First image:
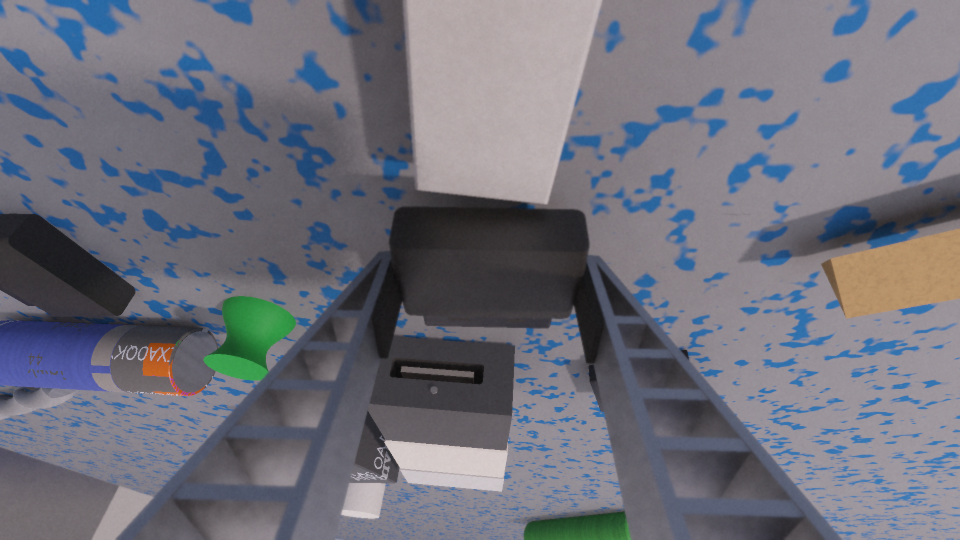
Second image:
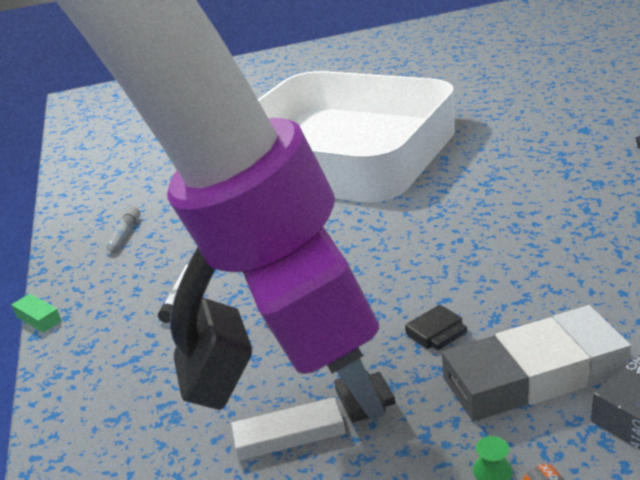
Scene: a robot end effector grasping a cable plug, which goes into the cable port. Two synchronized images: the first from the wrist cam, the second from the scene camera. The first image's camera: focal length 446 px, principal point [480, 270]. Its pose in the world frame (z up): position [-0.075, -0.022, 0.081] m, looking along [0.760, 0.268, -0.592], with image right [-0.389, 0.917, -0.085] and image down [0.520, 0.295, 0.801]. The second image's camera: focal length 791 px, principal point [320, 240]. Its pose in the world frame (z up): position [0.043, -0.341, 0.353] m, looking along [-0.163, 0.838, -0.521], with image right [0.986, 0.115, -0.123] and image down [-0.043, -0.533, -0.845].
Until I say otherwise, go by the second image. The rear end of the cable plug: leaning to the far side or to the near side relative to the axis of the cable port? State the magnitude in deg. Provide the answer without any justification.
0.0 degrees
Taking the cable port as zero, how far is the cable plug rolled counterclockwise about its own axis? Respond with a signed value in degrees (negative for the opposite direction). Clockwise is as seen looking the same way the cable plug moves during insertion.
3.3
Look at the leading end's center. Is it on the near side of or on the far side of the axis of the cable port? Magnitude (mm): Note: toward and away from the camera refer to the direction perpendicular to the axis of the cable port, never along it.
Far side, 8.2 mm
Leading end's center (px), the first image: [487, 316]
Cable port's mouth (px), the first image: [437, 370]
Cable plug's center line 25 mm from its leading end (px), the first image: [488, 240]
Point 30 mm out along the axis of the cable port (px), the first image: [426, 318]
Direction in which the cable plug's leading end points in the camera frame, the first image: [0.00, 0.59, 0.80]
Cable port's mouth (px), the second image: [457, 388]
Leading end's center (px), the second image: [387, 387]
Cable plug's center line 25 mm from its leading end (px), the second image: [347, 399]
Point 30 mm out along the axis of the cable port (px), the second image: [410, 402]
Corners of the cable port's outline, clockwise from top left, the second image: [448, 370], [467, 399], [468, 407], [448, 377]
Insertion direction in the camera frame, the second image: [0.95, -0.25, 0.18]
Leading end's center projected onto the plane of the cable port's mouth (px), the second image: [447, 369]
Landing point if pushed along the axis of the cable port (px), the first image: [486, 384]
